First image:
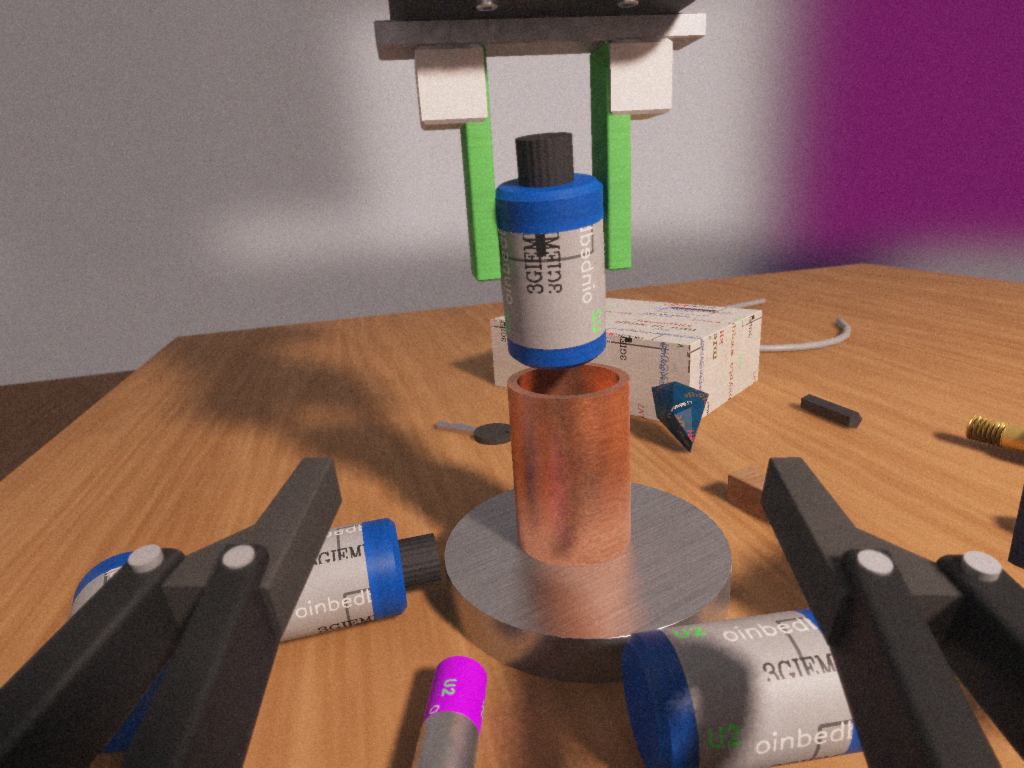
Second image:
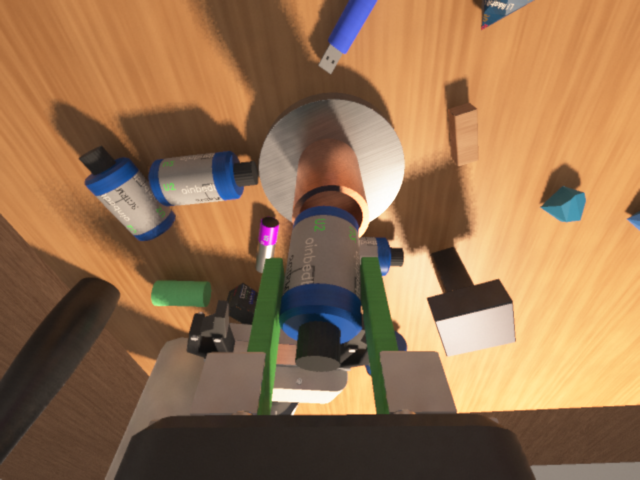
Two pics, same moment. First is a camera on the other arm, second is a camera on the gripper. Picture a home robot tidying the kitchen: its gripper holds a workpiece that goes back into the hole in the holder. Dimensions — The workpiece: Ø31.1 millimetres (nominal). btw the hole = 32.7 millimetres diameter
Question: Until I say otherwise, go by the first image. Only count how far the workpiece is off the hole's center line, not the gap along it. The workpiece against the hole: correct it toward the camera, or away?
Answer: toward the camera

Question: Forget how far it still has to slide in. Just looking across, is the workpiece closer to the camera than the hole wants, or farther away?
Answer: farther away

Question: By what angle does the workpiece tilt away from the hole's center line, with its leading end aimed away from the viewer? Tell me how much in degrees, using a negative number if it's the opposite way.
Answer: +10

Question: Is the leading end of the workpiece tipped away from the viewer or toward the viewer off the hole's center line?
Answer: away

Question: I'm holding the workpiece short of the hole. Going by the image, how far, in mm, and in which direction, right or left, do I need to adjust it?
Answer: 3.0 mm, right

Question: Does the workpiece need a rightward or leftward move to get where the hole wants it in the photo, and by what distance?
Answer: Rightward, 3.0 mm
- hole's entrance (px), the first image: (567, 378)
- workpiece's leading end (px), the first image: (557, 350)
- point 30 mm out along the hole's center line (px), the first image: (564, 285)
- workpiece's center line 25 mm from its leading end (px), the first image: (552, 275)
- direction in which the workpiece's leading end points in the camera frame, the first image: [0.09, 0.88, 0.47]
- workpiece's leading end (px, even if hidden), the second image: (325, 226)
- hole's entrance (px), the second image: (330, 219)
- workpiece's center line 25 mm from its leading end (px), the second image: (323, 269)
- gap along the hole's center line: 9.1 mm
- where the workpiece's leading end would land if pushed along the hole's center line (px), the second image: (325, 215)
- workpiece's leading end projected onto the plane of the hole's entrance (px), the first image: (558, 377)
